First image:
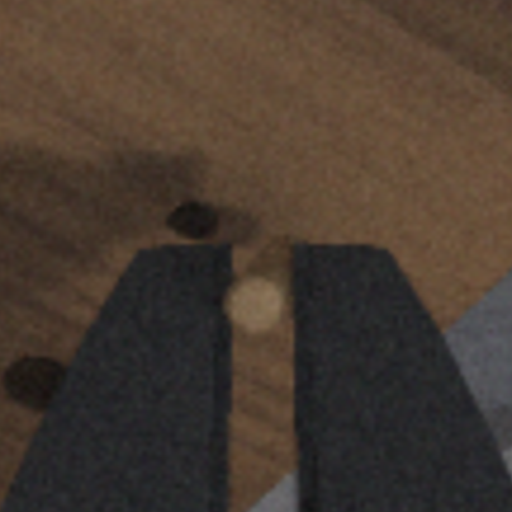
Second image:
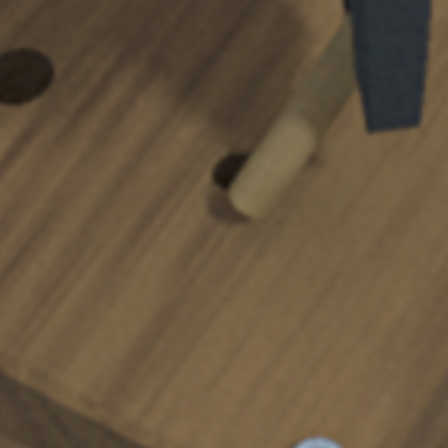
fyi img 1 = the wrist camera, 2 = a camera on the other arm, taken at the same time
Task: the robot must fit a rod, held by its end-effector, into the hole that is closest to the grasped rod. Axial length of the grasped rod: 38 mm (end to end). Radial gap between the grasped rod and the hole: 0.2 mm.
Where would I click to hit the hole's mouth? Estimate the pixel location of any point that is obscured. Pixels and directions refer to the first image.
(192, 223)
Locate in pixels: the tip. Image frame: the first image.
(286, 256)
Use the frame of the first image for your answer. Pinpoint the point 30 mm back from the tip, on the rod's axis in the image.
(260, 293)
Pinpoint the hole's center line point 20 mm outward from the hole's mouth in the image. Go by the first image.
(186, 344)
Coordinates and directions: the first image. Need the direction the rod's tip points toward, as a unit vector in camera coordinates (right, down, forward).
[0.15, 0.12, 0.98]
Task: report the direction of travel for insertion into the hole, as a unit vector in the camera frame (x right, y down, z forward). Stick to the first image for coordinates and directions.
[0.05, -0.43, 0.90]
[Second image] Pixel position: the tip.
(247, 202)
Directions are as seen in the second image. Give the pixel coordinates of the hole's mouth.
(235, 170)
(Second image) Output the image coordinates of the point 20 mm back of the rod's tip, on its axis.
(338, 72)
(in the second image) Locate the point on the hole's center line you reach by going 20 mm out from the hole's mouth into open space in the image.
(215, 53)
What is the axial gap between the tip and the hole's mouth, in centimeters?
0.7 cm
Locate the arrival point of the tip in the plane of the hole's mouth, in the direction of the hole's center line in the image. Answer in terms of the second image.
(253, 242)
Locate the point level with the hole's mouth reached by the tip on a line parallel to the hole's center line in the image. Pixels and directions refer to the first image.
(285, 215)
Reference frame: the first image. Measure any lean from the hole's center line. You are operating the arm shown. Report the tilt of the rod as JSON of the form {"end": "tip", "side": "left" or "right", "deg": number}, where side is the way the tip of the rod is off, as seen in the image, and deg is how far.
{"end": "tip", "side": "right", "deg": 6}
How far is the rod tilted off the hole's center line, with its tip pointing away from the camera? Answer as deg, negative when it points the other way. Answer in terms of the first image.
33
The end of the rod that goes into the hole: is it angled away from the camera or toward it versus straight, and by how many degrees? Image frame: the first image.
Away from the camera, 33°
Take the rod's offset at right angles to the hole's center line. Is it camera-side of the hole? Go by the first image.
Yes.
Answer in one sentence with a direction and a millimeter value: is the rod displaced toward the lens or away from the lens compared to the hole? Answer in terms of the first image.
It is displaced 1 mm toward the lens.
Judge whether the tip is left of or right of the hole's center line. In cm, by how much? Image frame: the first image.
right, 1.0 cm
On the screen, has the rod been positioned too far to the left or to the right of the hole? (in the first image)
It has been positioned too far to the right.
